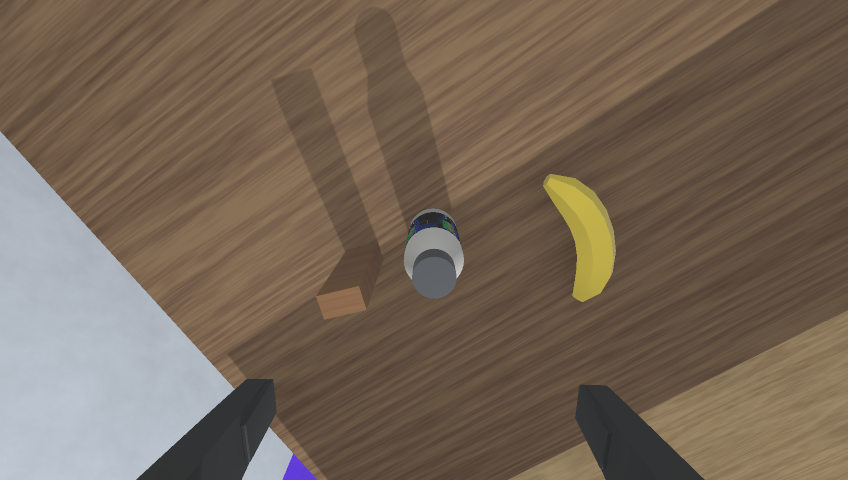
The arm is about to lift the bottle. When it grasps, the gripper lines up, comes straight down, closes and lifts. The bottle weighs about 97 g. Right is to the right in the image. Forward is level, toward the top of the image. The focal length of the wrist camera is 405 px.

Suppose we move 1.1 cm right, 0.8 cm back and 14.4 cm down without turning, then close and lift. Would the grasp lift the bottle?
Yes

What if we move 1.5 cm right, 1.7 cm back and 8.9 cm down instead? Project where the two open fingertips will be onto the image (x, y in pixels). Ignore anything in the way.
(365, 316) and (543, 318)
